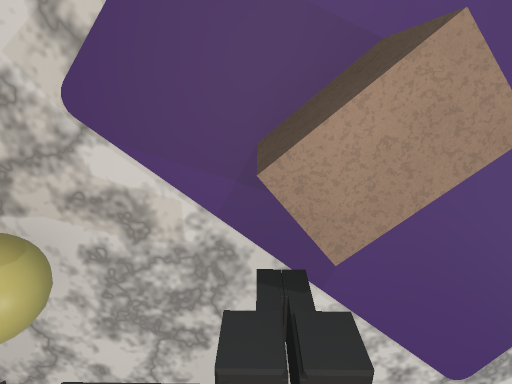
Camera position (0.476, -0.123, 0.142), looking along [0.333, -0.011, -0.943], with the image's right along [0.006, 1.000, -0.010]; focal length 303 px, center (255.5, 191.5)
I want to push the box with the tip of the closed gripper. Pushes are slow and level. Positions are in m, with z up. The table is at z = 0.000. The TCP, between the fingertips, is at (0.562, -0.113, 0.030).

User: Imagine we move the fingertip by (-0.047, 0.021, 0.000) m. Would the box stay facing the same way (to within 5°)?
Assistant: Yes.

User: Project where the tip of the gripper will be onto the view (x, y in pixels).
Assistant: (336, 188)
